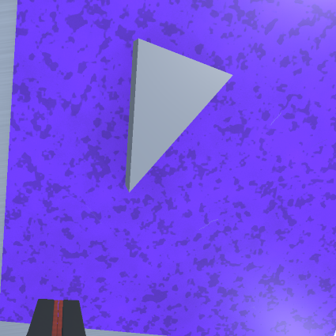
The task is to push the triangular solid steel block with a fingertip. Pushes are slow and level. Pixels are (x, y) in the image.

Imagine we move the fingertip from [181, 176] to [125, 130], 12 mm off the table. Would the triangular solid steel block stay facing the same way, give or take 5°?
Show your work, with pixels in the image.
In the image, it goes mostly left.
The center of mass is at [162, 104].
The push's line passes below the center of mass.
Pushing left, below the center of mass, turns it clockwise.
Answer: No.
